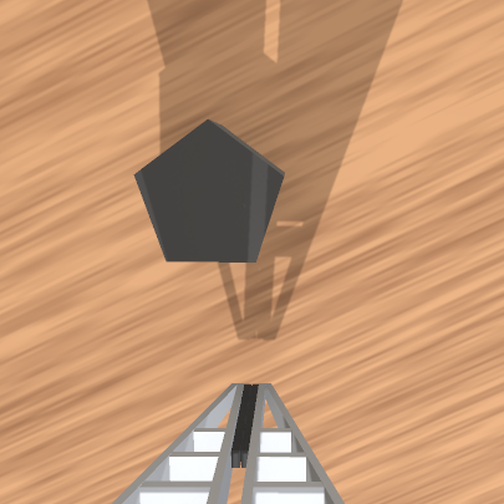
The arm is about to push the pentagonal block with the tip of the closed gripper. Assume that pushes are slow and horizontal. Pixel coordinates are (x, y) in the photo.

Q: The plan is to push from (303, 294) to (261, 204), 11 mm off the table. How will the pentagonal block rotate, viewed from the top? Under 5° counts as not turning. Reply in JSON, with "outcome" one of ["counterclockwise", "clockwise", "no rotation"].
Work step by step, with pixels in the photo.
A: In the photo, it goes mostly up.
The center of mass is at (217, 195).
The push's line passes right of the center of mass.
Pushing up, right of the center of mass, turns it counterclockwise.
Answer: {"outcome": "counterclockwise"}
